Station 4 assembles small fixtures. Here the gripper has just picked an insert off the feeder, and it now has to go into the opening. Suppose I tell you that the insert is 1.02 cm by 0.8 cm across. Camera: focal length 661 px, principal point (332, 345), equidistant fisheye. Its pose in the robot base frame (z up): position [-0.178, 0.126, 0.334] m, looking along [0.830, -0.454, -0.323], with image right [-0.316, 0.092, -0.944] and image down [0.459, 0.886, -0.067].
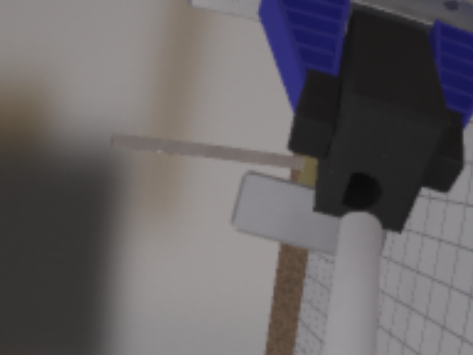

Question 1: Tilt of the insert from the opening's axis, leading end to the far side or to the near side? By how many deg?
3° to the far side
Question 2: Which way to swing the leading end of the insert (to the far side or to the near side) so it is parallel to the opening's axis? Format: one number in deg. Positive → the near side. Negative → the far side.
3
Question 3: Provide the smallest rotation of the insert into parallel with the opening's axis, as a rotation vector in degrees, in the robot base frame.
[-4, -1, -2]
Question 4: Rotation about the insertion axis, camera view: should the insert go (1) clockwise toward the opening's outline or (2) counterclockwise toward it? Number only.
1
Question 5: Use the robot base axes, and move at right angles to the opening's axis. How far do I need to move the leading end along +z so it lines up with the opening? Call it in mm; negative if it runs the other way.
0.9
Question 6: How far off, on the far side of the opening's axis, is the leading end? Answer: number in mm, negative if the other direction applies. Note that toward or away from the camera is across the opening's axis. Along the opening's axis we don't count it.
3.0
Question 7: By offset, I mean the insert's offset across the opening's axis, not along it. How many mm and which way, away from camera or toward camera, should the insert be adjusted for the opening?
3.0 mm toward the camera.
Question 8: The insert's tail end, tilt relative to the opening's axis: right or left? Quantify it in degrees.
3° left
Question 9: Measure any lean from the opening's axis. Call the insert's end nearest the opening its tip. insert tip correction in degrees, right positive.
-3
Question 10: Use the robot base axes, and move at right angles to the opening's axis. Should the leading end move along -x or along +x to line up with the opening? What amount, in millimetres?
2.7 mm -x
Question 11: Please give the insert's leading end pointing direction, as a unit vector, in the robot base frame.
[0.25, -0.93, -0.27]
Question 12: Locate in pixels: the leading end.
(359, 230)
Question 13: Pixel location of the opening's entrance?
(359, 192)
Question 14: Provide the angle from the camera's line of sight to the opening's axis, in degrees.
33
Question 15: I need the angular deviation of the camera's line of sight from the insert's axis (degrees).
34
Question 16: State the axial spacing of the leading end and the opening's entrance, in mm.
11.2
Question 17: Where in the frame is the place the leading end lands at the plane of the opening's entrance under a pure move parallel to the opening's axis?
(359, 202)
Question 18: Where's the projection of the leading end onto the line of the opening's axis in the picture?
(359, 219)
